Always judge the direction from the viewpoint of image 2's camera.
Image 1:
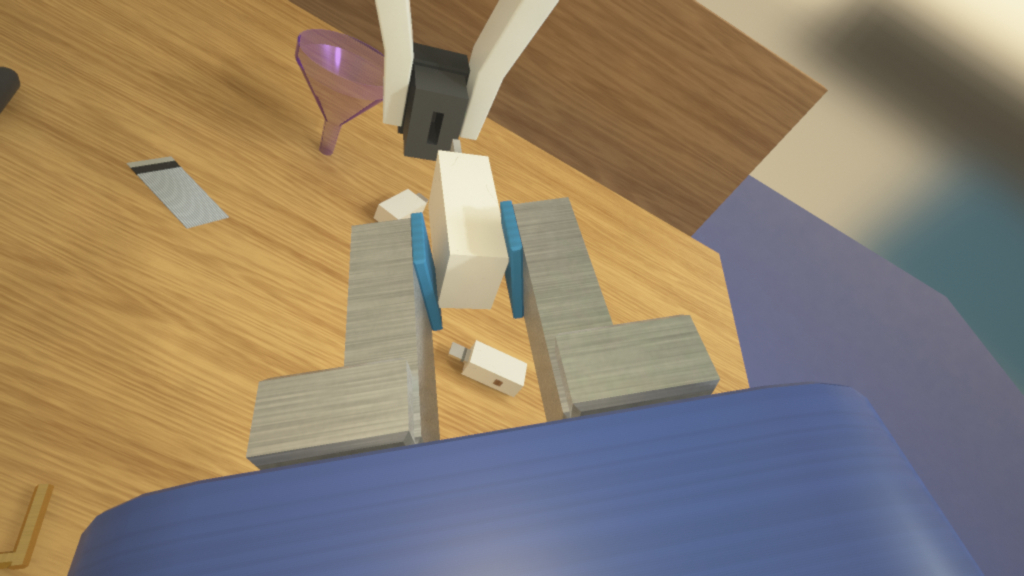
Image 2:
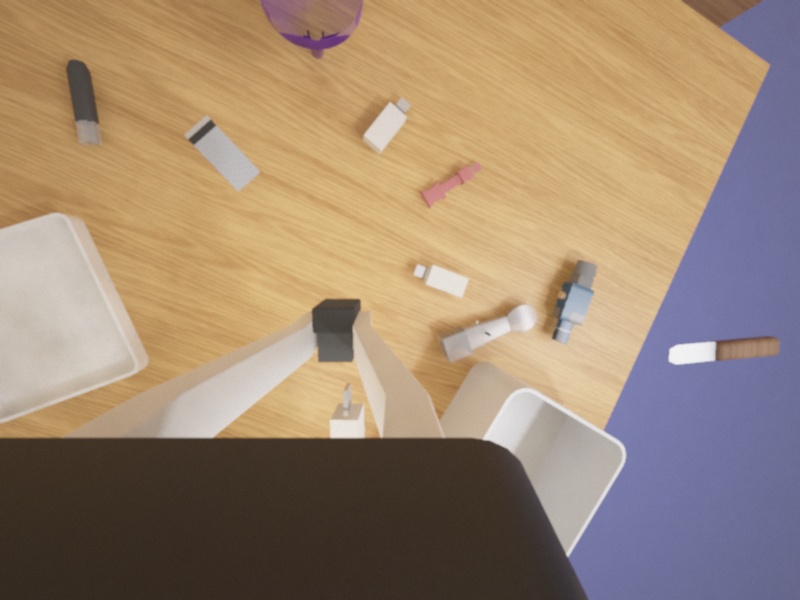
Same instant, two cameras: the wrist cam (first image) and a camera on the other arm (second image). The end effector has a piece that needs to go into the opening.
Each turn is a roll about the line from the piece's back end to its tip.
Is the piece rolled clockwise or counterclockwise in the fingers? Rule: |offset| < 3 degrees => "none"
counterclockwise

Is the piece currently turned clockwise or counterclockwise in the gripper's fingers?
counterclockwise
